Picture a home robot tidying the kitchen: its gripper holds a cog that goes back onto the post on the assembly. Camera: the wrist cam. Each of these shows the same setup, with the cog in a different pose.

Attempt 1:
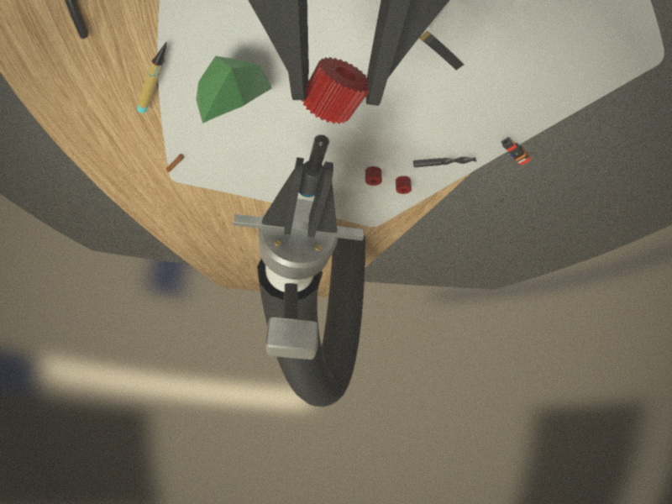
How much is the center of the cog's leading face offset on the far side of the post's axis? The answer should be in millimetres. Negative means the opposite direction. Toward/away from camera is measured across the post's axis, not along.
-7

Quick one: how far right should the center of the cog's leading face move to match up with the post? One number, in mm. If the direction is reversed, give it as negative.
3
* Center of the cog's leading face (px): (326, 105)

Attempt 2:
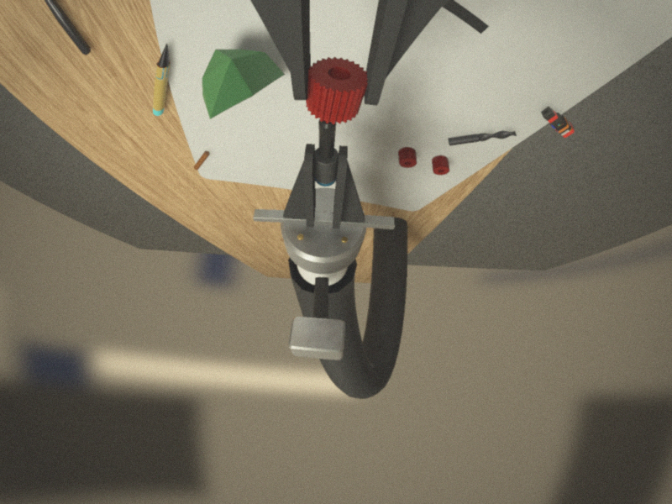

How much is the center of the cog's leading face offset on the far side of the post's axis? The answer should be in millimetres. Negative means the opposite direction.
0

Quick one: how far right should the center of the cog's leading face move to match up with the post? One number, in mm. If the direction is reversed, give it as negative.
-2
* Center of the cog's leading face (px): (332, 104)

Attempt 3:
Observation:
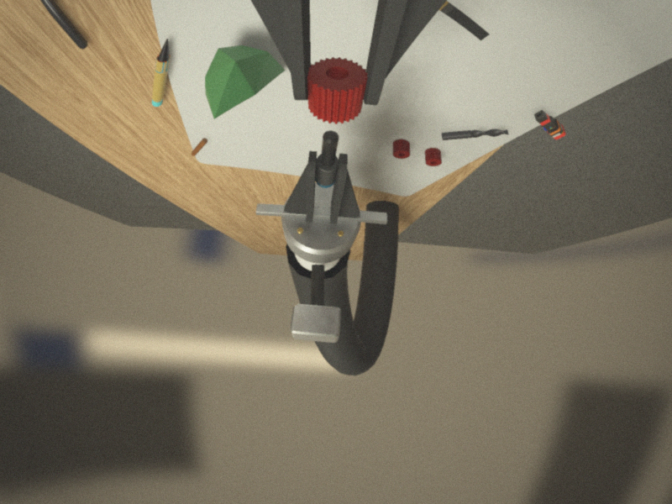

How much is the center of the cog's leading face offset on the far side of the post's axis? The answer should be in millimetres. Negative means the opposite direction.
1
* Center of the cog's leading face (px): (335, 104)

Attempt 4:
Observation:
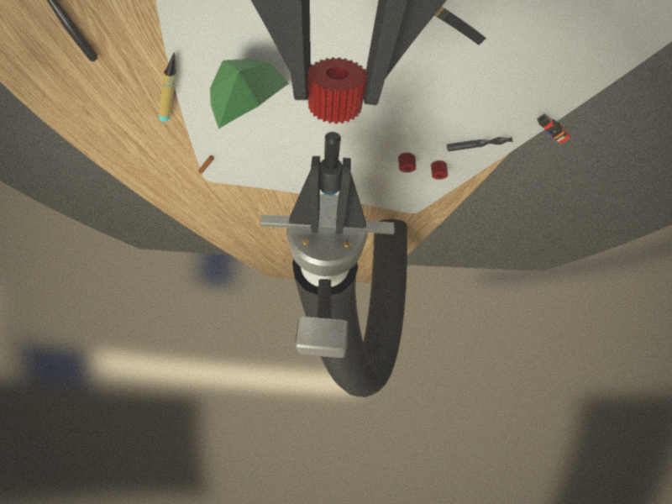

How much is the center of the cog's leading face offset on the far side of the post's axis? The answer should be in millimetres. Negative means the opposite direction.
0

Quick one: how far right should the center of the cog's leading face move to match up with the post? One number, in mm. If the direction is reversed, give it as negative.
0
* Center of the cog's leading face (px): (335, 104)

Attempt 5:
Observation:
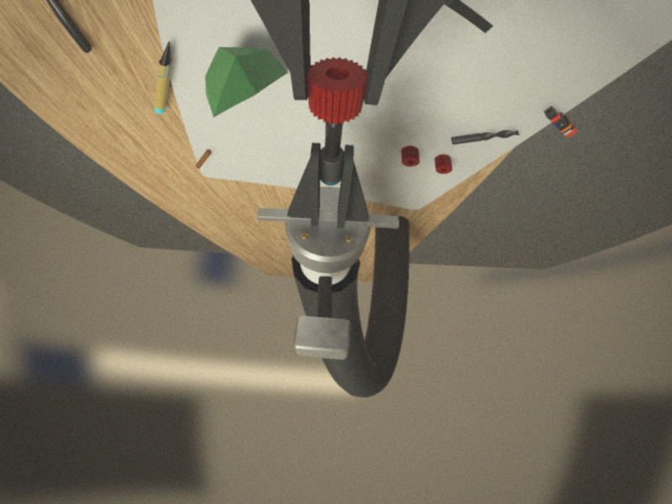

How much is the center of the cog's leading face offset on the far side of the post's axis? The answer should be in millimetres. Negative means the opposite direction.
0

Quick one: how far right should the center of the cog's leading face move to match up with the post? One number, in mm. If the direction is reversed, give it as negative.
0
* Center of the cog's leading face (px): (335, 104)
